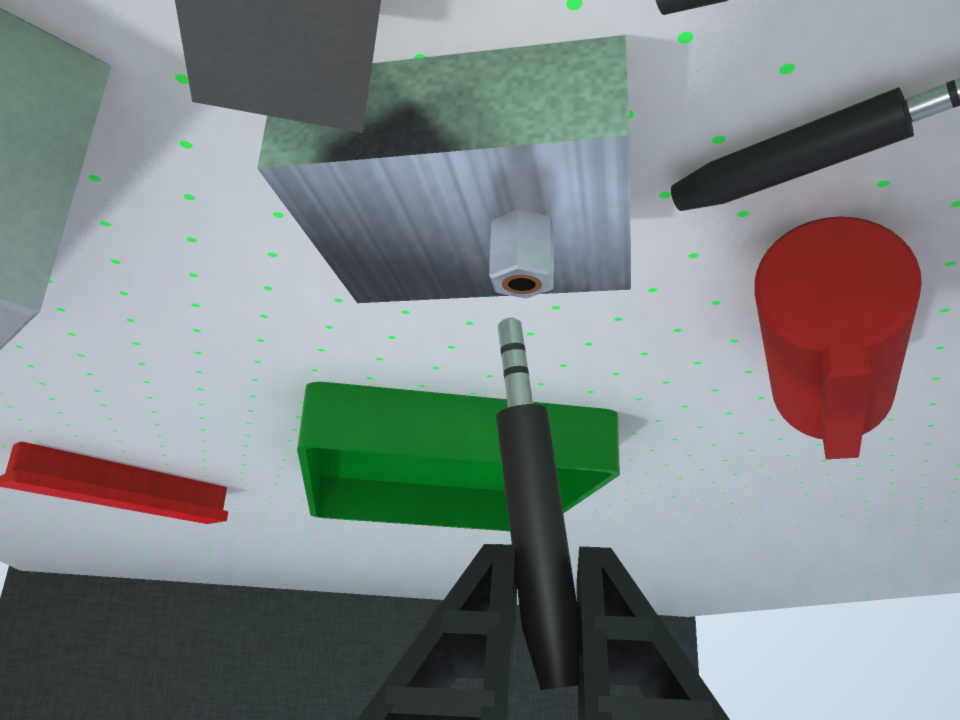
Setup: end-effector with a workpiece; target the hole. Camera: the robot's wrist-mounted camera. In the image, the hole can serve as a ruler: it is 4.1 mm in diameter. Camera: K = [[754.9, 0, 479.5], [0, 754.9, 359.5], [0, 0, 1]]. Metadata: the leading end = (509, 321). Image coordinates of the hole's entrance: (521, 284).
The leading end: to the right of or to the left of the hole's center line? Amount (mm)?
Left, 1.7 mm
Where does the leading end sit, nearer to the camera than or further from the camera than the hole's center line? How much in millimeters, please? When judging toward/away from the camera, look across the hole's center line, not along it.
Further, 1.2 mm
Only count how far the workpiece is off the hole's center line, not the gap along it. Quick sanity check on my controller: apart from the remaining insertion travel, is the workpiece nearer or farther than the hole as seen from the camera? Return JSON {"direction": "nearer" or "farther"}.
{"direction": "farther"}
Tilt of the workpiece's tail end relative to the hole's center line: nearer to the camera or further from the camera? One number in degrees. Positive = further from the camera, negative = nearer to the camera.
-1
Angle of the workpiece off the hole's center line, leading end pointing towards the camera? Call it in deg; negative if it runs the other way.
-1
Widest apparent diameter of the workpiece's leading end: 17 px
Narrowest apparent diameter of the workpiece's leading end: 7 px
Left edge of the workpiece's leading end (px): (500, 322)
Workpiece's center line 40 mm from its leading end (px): (549, 612)
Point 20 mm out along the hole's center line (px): (518, 416)
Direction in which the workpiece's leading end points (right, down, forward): [-0.11, -0.91, 0.39]
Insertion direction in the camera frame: [0.04, -0.92, 0.38]
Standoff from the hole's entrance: 5.4 mm
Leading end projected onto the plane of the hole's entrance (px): (509, 288)
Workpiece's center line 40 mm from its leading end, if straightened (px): (500, 614)
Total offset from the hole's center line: 2.1 mm
